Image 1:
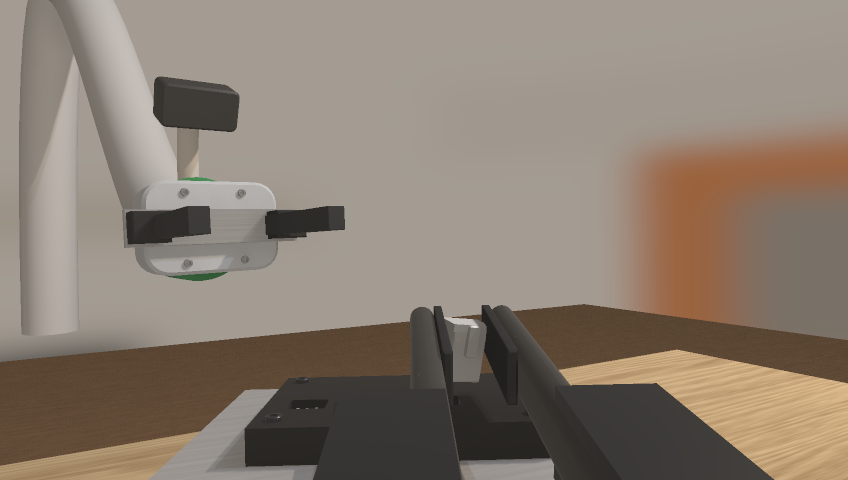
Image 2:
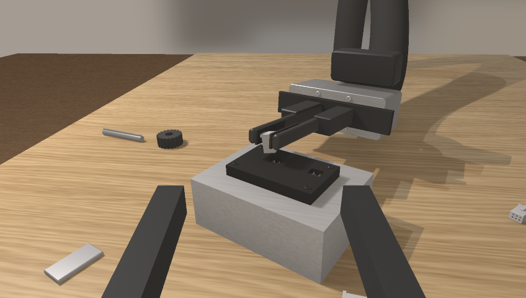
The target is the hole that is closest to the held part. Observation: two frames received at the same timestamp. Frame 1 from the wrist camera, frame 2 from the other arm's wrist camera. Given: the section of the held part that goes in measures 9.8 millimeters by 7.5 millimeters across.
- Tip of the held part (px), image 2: [270, 151]
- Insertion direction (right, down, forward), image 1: [0.02, 1.00, 0.01]
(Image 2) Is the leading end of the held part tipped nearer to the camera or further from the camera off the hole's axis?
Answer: Nearer
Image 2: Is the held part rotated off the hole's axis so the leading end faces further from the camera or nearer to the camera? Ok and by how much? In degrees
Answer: 7.4° nearer
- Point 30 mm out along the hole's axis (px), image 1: [438, 289]
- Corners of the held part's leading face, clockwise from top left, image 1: [435, 372], [466, 373], [479, 382], [447, 382]
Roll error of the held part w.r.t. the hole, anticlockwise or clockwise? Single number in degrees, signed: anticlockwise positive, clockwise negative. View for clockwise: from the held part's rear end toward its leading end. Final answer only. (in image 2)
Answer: +23.3
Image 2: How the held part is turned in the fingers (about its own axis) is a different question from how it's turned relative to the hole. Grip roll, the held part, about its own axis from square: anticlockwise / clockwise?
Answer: Anticlockwise
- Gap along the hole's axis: 6.1 mm
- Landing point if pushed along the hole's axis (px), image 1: [457, 400]
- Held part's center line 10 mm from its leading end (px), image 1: [463, 341]
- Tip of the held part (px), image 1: [457, 377]
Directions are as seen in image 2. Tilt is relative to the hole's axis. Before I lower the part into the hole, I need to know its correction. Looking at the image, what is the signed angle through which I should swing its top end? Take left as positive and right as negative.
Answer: -6.7°
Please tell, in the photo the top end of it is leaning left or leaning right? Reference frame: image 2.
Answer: left
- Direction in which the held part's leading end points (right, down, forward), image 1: [-0.15, 0.99, 0.05]
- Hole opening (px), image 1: [440, 400]
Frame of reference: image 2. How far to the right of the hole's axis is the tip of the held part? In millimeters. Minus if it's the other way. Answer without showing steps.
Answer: -3.7
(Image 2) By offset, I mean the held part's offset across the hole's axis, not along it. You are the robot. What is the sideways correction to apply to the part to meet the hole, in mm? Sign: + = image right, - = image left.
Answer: +3.7 mm
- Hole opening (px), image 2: [275, 160]
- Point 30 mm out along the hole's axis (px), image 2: [275, 124]
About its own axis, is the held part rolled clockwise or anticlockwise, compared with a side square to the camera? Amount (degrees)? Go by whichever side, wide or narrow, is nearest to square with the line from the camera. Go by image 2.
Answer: Unclear from this view: somewhere between 31.0° clockwise and 7.0° anticlockwise. I'd look again from closer, or from another side.
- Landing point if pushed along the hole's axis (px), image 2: [270, 158]
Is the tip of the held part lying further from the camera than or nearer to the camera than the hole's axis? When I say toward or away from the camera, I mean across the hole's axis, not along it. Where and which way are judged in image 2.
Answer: Further
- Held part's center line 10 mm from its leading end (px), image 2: [269, 139]
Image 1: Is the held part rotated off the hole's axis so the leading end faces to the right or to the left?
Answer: Left
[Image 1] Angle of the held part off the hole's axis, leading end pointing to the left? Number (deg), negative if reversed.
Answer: +9.9
